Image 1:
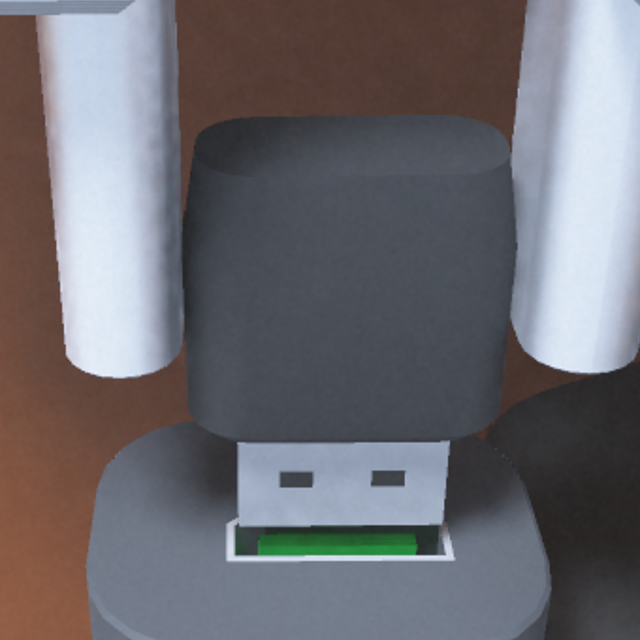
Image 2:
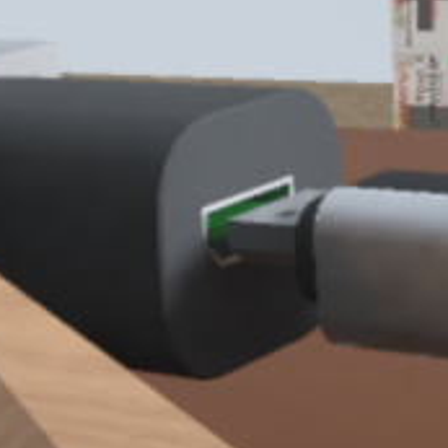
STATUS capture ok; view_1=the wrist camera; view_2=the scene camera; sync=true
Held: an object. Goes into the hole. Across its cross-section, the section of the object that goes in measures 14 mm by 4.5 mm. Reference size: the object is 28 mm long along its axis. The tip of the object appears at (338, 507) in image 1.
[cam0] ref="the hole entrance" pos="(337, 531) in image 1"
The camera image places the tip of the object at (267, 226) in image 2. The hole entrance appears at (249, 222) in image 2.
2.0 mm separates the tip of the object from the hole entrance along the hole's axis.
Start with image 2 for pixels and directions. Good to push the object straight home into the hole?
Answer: Yes. It's lined up and straight, so guide it straight in.
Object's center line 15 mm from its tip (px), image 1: (344, 325)
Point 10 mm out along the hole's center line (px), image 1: (342, 416)
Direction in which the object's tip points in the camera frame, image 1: [0.02, 0.87, 0.50]
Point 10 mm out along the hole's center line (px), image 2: (339, 230)
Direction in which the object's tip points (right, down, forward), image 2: [-0.80, -0.10, 0.60]
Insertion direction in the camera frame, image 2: [-0.80, -0.10, 0.60]
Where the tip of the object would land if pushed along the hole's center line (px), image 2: (250, 225)
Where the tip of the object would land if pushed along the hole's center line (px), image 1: (337, 529)

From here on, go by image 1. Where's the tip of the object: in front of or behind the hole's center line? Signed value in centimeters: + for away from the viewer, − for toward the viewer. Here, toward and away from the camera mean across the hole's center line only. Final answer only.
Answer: 0.0
